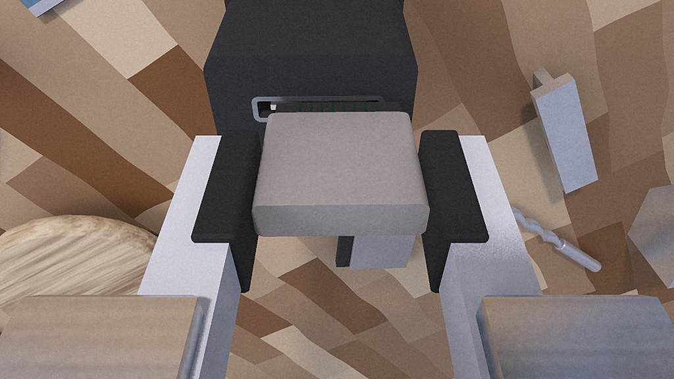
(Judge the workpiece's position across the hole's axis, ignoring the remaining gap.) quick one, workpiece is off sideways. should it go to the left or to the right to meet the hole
to the left
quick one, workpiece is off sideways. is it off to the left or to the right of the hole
to the right
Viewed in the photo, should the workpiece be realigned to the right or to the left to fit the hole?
Left
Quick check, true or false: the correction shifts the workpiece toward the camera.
False
